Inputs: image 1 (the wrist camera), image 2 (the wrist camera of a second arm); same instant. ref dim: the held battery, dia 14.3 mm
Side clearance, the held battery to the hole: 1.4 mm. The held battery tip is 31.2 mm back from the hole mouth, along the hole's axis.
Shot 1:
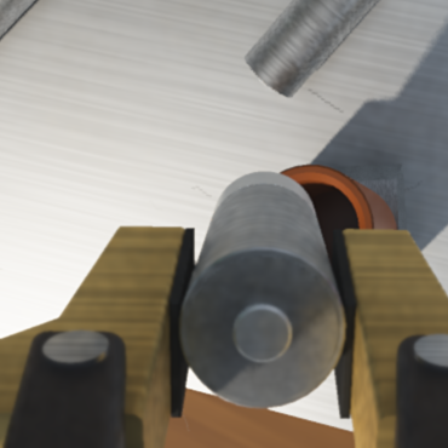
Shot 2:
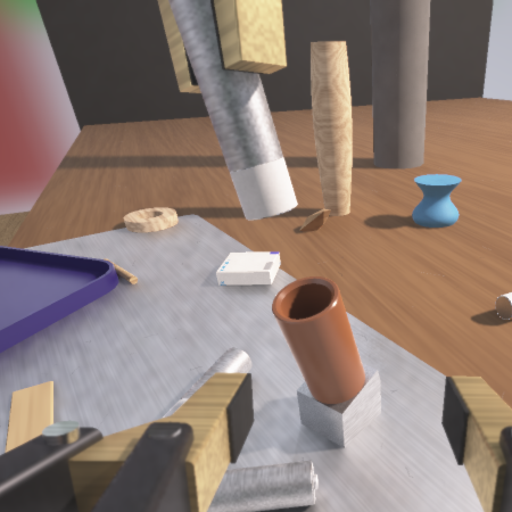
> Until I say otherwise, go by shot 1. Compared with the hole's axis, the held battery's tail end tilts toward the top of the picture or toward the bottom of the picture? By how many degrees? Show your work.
Leading end at (264, 221)
50 mm back along its center line: (262, 330)
If it were straight, that would be at (130, 200)
The difference has a component of 129.6 px toward the bottom of the picture
At about 11.72 px/mm, that's 129.6 / 11.72 = 11.1 mm
Its tail end leans asin(11.1 / 50) = 13° that way, so its leading end points toward the top of the picture
Answer: down, 13°
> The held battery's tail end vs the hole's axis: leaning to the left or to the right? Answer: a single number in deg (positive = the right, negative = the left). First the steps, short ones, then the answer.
Leading end at (264, 221)
50 mm back along its center line: (262, 330)
If it were straight, that would be at (130, 200)
The difference has a component of 124.3 px to the right
At about 11.17 px/mm, that's 124.3 / 11.17 = 11.1 mm
Its tail end leans asin(11.1 / 50) = 13° that way, so its leading end points to the left
Answer: 13
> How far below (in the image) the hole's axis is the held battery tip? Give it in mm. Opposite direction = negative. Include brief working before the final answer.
Leading end at (264, 221), hole at (308, 229)
Gap along the axis ≈ 31.2 mm
Pushed straight in, it lands at (306, 228)
Its miss has a component of 0.9 px toward the top of the picture
Scale that way ≈ 5.84 px/mm
Offset = 0.9 / 5.84 = 0.2 mm
Answer: -0.2
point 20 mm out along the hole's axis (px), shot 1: (284, 225)
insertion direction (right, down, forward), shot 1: [0.20, 0.10, 0.97]
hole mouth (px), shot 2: (305, 298)
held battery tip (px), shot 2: (272, 212)
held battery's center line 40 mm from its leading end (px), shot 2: (215, 37)
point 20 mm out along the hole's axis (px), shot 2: (284, 246)
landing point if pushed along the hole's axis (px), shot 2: (305, 298)
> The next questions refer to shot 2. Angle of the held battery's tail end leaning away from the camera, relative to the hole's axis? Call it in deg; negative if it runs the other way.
18
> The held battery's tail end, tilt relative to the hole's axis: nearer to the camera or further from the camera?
further
